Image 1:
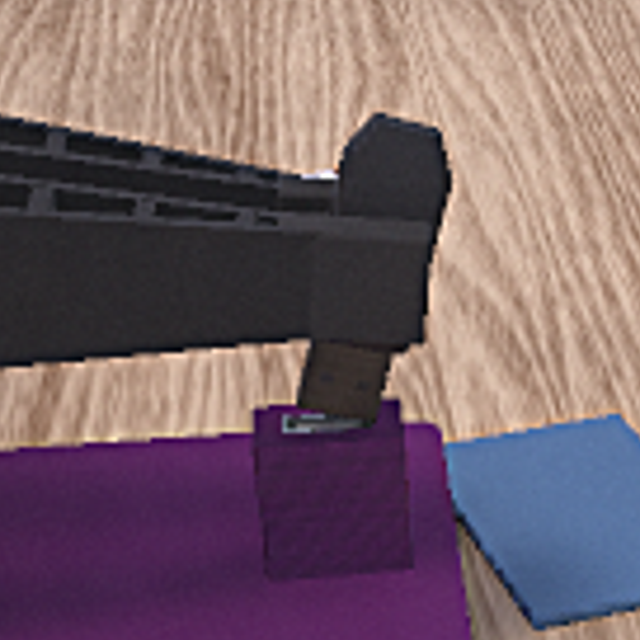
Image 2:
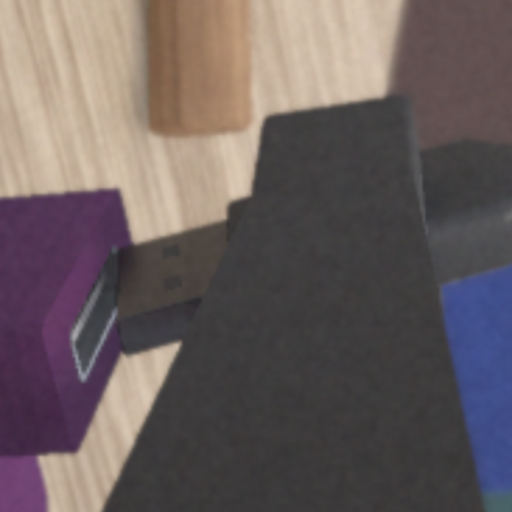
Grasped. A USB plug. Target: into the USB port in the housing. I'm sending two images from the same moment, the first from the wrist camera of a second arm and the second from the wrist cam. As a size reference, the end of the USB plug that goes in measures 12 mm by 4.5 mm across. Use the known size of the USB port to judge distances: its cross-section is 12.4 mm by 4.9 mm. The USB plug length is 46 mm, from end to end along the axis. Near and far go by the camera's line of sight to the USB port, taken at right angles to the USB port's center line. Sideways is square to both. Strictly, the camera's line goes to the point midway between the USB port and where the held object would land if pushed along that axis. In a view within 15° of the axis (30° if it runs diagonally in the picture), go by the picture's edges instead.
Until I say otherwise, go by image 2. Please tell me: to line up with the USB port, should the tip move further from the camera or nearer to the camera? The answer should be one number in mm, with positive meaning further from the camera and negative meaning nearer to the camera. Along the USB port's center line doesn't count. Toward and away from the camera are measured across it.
-1.0

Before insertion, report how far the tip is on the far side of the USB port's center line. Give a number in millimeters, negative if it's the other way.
+1.0

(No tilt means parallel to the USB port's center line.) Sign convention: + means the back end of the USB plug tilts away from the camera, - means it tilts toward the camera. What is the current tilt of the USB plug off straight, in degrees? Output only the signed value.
+14

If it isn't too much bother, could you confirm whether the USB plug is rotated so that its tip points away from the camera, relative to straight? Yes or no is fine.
No

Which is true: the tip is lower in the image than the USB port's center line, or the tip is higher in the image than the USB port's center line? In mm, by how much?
Higher, 0.8 mm

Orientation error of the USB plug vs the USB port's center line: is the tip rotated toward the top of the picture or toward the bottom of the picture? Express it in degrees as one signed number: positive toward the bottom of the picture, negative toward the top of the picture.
+11

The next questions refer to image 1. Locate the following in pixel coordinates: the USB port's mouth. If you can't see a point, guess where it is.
[327, 422]

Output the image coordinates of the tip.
[335, 410]

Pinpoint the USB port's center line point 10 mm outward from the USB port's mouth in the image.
[322, 361]

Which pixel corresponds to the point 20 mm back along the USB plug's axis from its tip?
[366, 288]

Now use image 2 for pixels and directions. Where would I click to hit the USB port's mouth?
[99, 310]

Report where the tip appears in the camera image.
[121, 300]

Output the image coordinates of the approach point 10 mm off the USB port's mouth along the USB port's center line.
[193, 304]

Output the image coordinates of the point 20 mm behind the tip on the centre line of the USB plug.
[311, 247]

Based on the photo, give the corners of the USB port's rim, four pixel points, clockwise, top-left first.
[114, 250], [123, 289], [82, 376], [71, 334]

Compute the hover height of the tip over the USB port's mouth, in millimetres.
1.9 mm

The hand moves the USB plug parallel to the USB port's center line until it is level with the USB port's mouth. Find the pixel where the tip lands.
[103, 302]

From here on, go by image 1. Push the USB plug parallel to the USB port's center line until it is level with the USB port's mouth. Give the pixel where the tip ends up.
[336, 421]
